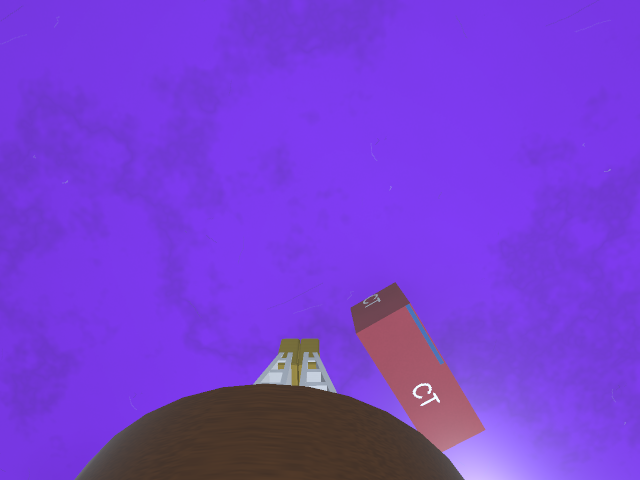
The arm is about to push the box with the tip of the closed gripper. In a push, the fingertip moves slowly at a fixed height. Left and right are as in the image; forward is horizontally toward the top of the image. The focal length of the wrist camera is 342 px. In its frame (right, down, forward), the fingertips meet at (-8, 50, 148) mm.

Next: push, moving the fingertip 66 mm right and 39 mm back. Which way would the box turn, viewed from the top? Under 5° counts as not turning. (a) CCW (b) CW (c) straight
a

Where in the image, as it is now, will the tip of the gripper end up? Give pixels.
(447, 434)

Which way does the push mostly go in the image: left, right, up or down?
right
